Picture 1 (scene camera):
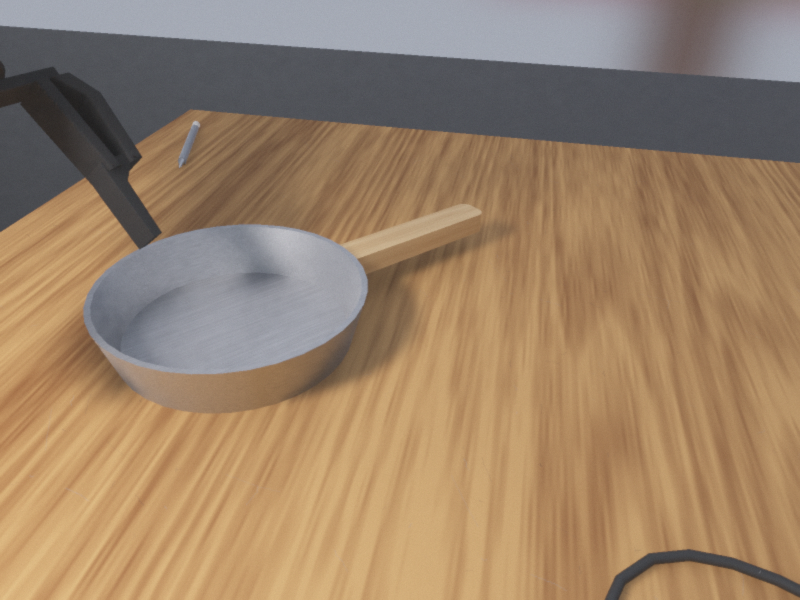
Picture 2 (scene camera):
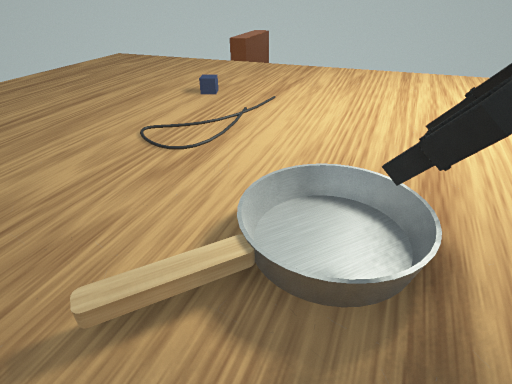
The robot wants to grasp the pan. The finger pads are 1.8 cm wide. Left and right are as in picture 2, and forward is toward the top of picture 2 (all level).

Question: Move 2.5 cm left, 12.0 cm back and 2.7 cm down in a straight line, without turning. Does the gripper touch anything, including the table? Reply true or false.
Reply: false
